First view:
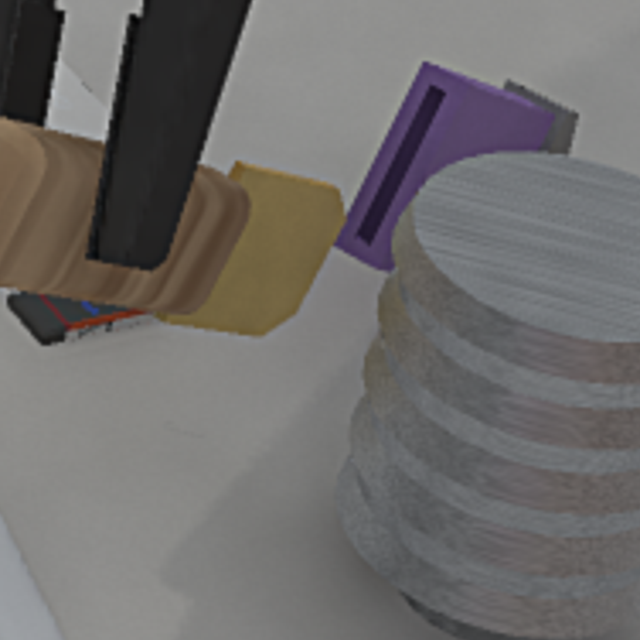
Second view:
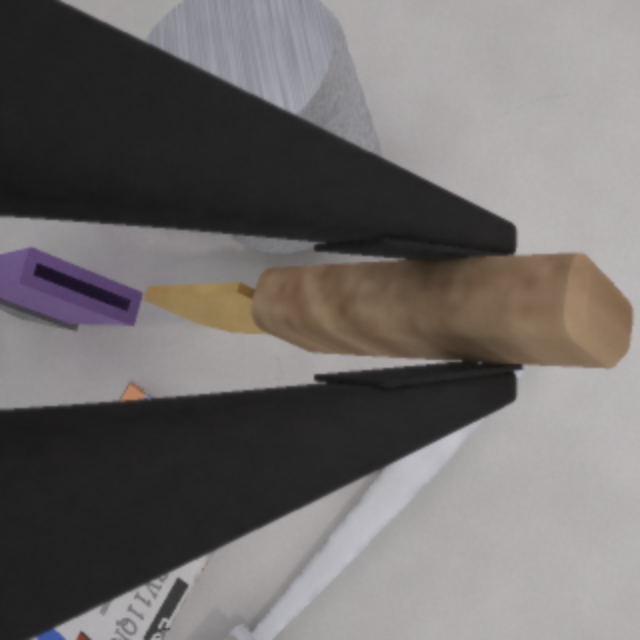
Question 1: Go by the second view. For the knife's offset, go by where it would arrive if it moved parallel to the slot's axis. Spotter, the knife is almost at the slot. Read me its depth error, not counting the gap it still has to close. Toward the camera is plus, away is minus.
-16.3 mm

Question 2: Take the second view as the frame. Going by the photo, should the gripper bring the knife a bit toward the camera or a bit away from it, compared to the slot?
A bit toward the camera, 16.3 mm.

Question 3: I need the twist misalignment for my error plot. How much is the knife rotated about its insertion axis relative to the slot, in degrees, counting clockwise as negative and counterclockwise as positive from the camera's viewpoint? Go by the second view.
-2°

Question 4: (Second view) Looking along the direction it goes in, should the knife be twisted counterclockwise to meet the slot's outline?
Yes.

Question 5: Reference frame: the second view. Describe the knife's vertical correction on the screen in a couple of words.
Move it up

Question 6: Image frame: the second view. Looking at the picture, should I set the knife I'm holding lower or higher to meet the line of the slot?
higher

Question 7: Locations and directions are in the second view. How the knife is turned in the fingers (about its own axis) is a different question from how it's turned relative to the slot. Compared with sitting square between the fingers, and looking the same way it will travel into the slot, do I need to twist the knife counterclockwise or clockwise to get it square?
counterclockwise
